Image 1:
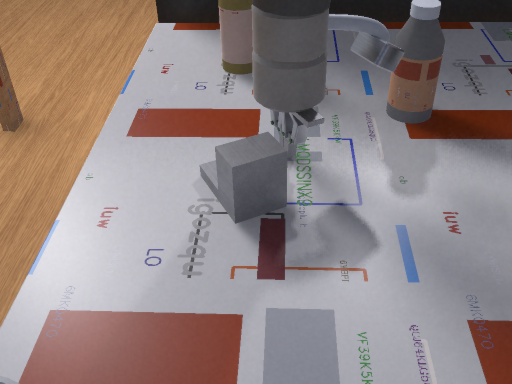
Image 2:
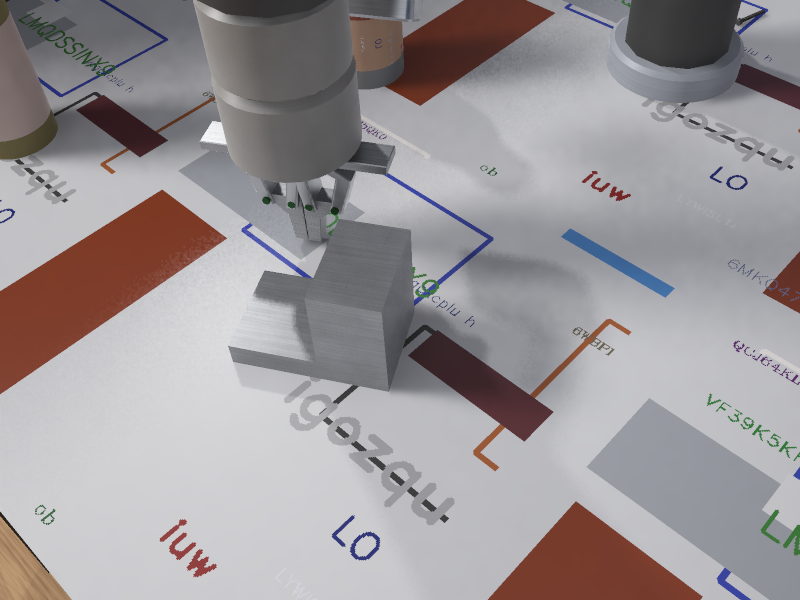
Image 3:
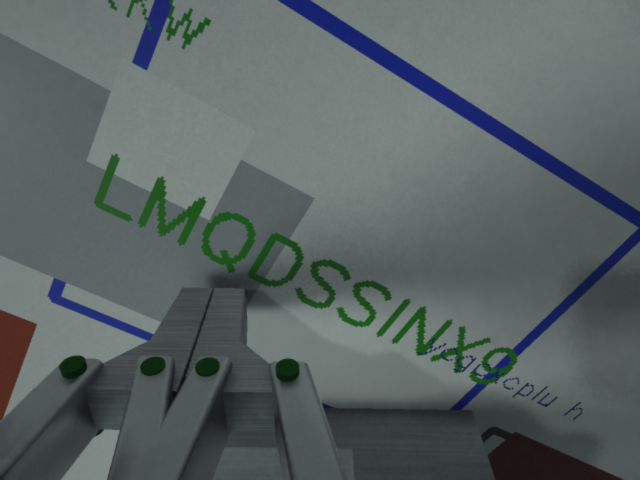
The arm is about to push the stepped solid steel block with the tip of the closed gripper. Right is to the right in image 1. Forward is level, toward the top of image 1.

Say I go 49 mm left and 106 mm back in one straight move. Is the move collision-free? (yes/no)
no
